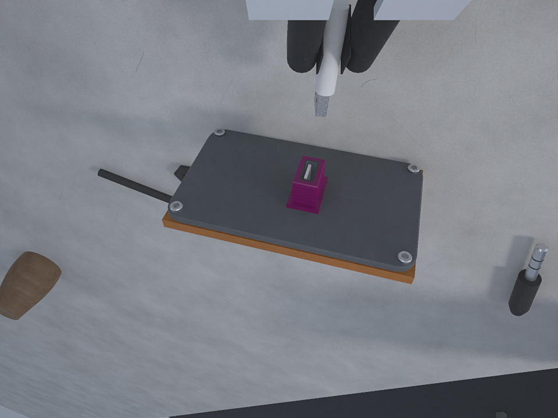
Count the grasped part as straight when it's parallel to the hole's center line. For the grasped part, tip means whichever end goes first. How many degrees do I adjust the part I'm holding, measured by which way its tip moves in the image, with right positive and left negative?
3°
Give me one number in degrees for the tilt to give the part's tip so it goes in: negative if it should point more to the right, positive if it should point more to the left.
-3°
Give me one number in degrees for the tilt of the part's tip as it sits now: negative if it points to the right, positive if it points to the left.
+3°
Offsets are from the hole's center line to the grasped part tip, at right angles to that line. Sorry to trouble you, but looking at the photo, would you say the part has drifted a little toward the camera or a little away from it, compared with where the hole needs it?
away
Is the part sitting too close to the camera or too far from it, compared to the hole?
Too far
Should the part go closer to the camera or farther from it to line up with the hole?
Closer
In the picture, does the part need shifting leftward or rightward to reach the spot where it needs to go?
It needs shifting leftward.
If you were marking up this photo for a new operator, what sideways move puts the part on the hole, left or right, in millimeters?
Left, 2.0 mm
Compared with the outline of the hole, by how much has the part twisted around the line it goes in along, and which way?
Anticlockwise, 15°.
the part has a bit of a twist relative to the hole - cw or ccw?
ccw
